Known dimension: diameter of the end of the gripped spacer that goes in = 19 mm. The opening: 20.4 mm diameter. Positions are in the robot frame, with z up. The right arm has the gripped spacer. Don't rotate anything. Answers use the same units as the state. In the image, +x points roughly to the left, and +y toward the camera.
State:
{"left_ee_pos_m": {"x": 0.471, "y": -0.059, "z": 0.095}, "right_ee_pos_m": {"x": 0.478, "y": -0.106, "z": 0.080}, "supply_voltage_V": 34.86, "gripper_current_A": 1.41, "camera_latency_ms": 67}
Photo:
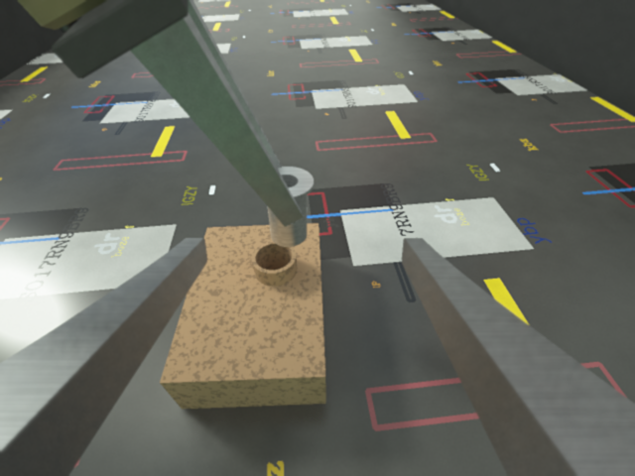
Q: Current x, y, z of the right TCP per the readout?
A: {"x": 0.478, "y": -0.106, "z": 0.080}
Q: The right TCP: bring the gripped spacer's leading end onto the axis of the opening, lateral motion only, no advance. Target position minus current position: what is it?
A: {"x": 0.010, "y": 0.000, "z": 0.000}
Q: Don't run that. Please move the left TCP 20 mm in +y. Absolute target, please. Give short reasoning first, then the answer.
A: Now at {"x": 0.471, "y": -0.059, "z": 0.095}
Move by {"x": 0.000, "y": 0.020, "z": 0.000}
x: 0.471 + 0.000 = 0.471
y: -0.059 + 0.020 = -0.039
z: 0.095 + 0.000 = 0.095
Answer: {"x": 0.471, "y": -0.039, "z": 0.095}
